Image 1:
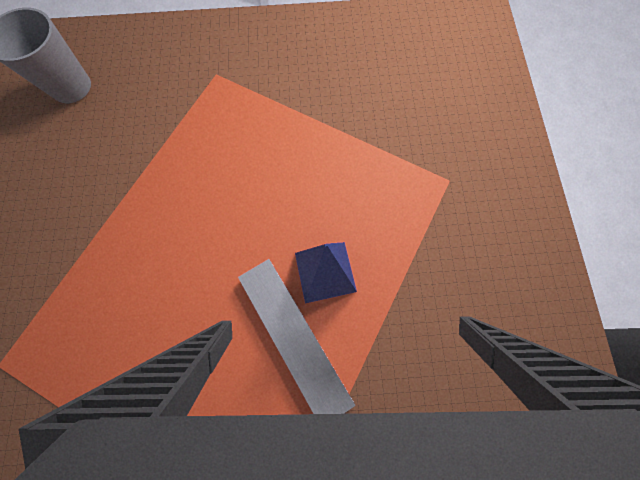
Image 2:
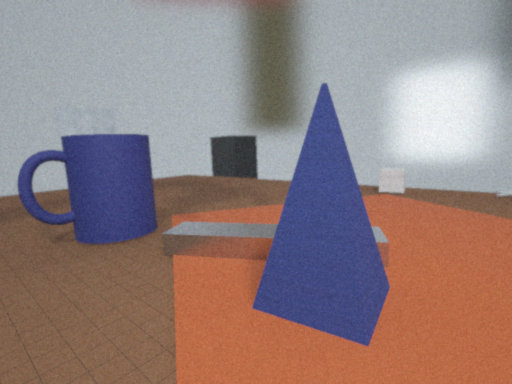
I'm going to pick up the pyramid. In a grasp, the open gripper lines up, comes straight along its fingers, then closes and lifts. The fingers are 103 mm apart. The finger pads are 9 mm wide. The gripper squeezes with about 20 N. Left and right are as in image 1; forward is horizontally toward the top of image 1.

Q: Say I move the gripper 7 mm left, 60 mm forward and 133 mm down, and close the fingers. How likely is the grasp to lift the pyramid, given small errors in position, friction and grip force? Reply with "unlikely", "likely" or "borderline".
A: likely

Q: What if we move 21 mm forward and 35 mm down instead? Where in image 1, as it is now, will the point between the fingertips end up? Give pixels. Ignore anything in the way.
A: (340, 291)

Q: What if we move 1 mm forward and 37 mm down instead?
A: (341, 328)

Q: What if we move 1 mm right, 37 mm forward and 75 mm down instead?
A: (338, 276)

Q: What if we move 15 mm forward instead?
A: (344, 293)

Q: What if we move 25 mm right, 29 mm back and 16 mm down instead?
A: (397, 391)

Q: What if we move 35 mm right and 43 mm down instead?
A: (402, 329)

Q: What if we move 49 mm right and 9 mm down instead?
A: (446, 328)

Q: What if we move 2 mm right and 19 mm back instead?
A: (350, 372)
